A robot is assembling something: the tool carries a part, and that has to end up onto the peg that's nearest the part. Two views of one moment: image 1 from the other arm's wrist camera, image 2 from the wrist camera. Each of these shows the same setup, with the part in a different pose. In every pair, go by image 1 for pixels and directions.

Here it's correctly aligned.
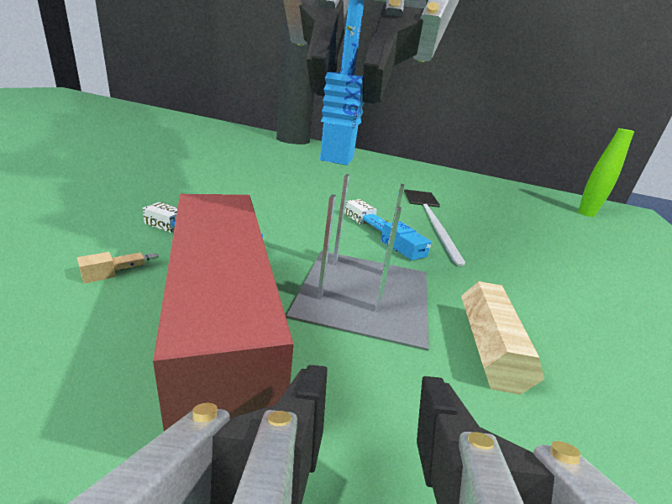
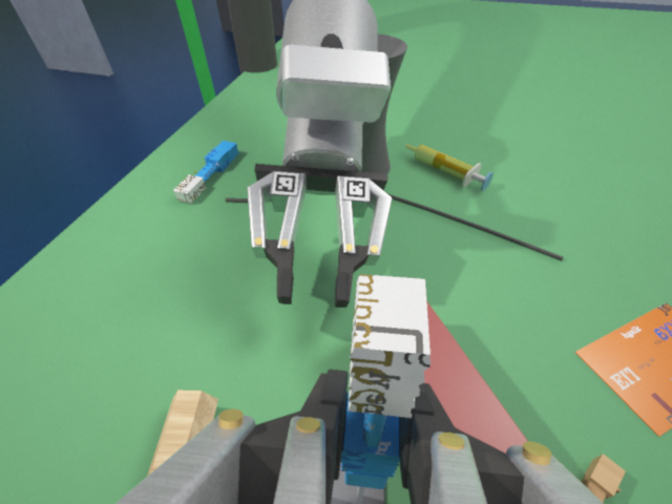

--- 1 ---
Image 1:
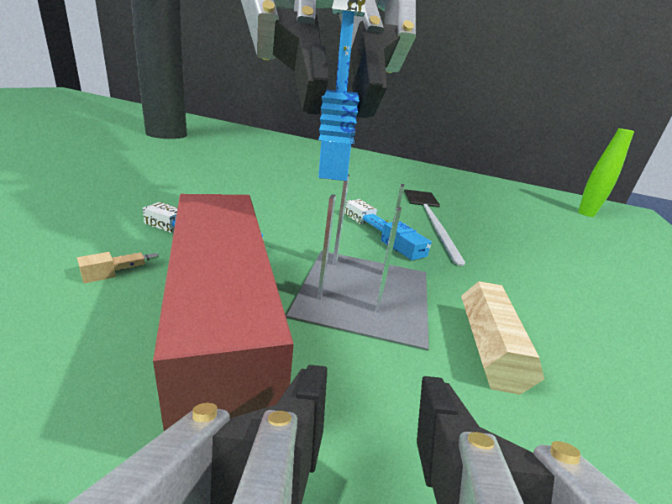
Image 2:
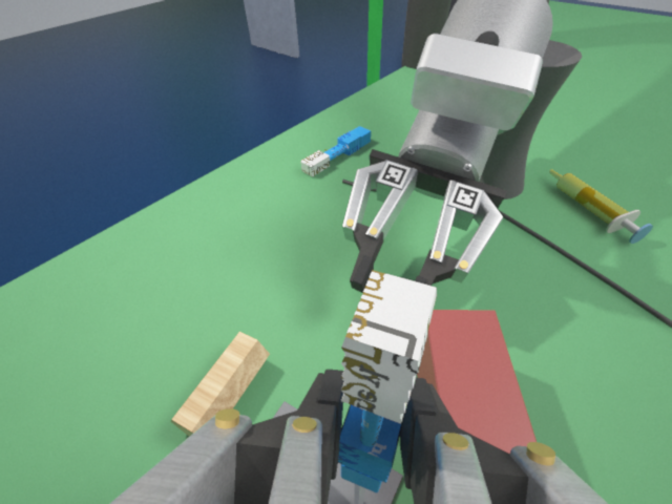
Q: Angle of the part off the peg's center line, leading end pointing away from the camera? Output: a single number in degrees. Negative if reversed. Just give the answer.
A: 0
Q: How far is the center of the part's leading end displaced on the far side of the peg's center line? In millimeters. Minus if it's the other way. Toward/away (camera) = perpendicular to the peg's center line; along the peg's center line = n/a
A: -2.4

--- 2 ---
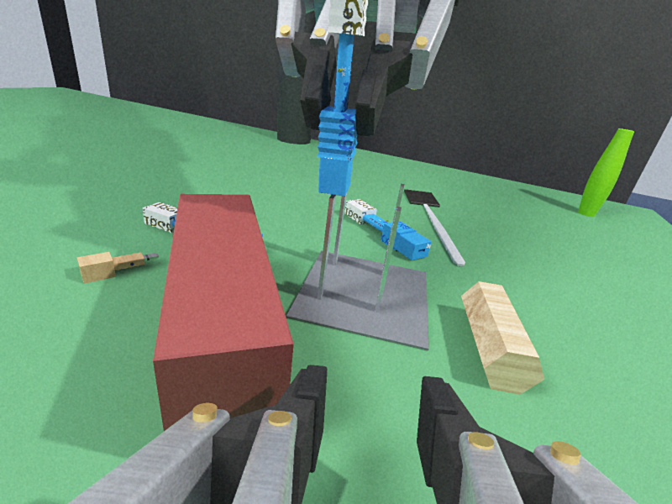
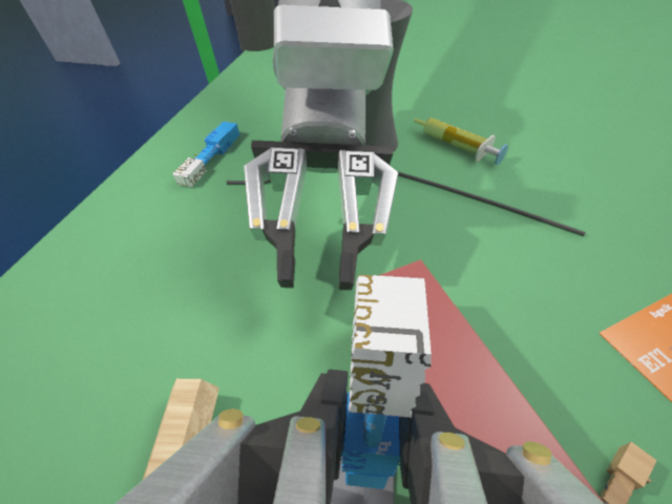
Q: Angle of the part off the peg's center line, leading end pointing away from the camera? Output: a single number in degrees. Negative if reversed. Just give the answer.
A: 2
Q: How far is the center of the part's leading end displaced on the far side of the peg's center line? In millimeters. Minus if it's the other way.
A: -1.1

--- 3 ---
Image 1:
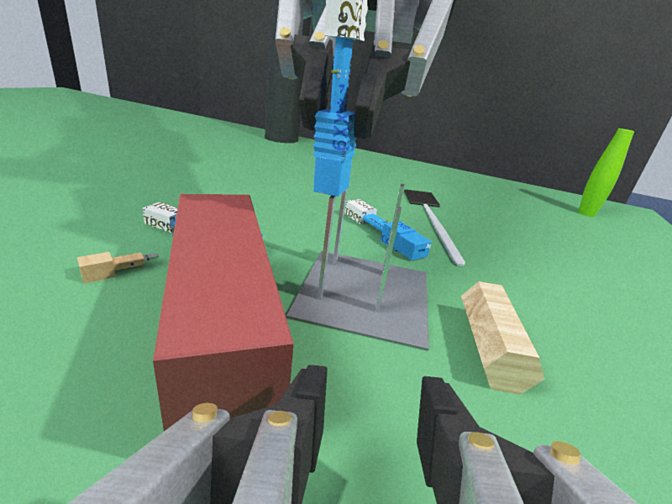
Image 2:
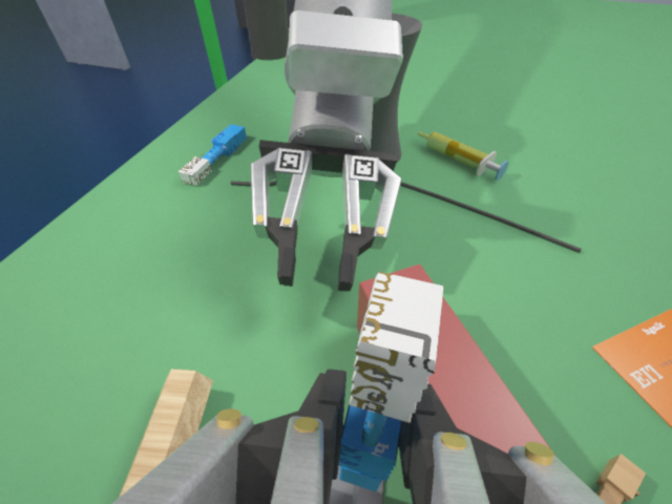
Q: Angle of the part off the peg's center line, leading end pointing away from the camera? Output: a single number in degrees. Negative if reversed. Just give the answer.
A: 0
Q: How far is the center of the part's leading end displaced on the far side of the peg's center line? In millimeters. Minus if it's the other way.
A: 1.0
